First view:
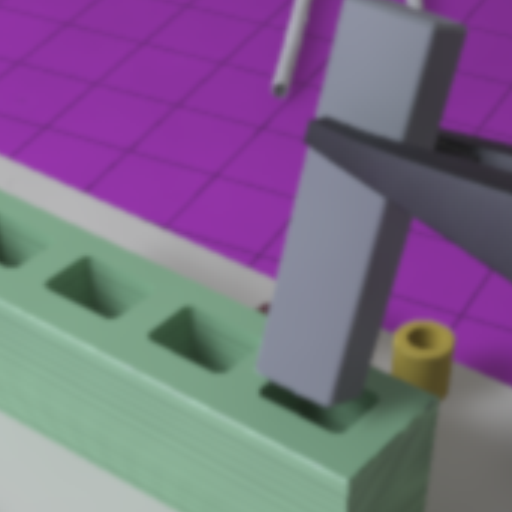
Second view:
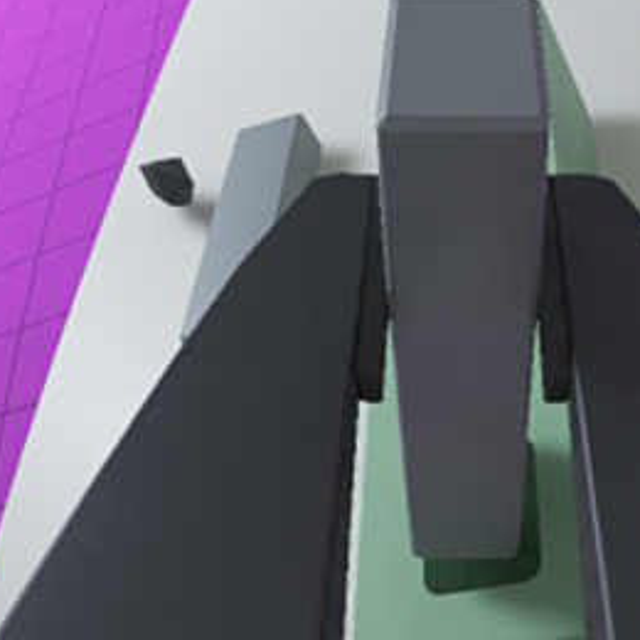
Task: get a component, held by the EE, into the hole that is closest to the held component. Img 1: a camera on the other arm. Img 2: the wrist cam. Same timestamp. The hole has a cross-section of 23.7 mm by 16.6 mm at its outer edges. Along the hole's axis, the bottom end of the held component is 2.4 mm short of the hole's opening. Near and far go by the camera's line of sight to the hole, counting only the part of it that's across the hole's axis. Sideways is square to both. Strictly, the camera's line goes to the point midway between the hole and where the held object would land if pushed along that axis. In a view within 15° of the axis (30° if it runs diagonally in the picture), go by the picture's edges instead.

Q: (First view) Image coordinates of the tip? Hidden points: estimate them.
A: (307, 386)

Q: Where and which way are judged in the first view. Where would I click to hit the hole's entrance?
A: (318, 395)

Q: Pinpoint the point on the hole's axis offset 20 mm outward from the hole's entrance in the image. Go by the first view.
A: (322, 320)

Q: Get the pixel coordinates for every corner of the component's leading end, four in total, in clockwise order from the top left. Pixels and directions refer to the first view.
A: (257, 373), (288, 364), (357, 398), (328, 408)

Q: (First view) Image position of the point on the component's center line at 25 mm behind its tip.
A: (336, 275)

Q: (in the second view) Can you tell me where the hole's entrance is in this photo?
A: (480, 514)

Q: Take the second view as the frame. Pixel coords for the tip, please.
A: (464, 496)

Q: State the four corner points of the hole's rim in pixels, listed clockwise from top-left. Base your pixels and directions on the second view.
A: (426, 456), (533, 434), (542, 578), (423, 598)

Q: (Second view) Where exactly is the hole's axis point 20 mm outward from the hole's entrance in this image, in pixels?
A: (420, 446)

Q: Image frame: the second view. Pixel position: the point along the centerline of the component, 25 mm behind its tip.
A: (463, 395)

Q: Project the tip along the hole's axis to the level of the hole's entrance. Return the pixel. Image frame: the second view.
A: (470, 503)

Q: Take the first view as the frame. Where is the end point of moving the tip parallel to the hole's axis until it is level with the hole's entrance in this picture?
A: (307, 394)

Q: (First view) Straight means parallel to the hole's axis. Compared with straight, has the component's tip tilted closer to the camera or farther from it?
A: Closer to the camera.

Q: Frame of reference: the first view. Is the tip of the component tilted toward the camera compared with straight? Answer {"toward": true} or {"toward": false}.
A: {"toward": true}

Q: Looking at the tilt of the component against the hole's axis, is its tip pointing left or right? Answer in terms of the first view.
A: left

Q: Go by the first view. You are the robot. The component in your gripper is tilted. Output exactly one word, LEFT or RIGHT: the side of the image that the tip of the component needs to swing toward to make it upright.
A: RIGHT

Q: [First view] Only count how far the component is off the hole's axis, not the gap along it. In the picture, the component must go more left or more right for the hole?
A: More right

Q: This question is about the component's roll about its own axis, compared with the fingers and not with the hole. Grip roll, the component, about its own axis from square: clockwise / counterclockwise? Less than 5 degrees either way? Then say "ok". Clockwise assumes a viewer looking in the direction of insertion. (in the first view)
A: ok

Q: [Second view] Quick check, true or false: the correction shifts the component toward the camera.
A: True

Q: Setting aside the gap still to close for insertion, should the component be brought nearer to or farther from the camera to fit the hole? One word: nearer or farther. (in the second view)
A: nearer
